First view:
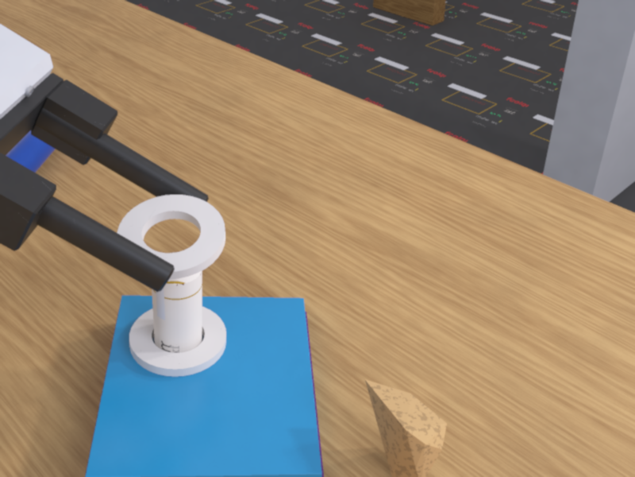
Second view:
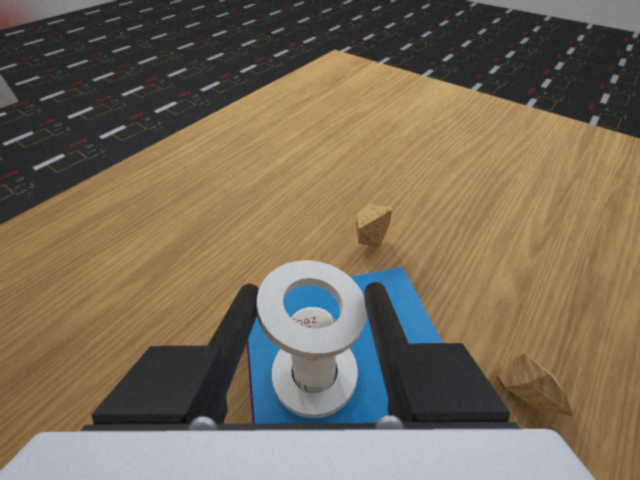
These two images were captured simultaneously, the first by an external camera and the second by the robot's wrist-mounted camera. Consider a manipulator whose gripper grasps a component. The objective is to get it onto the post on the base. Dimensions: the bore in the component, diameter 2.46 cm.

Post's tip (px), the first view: x=176, y=264
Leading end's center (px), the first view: x=172, y=239
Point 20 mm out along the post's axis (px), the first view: x=175, y=227
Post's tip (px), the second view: x=311, y=325
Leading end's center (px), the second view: x=311, y=308
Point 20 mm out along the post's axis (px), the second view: x=309, y=297
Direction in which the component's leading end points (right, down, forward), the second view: [-0.18, 0.71, 0.68]
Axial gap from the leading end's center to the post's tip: 13.9 mm
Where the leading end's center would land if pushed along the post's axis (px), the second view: x=312, y=327
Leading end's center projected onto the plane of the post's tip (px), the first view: x=173, y=264

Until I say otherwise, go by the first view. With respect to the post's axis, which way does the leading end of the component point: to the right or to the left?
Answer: Right

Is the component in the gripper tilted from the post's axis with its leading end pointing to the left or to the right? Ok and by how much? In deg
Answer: 4° right

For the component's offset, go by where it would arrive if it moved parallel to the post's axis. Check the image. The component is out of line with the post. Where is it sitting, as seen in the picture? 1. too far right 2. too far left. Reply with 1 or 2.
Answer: 2

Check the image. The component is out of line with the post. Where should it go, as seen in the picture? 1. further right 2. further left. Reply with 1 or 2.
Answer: 1

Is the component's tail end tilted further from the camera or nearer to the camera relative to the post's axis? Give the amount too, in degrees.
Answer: 11° nearer

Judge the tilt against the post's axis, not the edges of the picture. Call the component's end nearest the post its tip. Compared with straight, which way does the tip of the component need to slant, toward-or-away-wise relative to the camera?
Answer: Toward the camera

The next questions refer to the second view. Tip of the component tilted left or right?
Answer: Left

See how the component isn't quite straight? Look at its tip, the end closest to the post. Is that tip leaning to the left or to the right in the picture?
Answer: Left
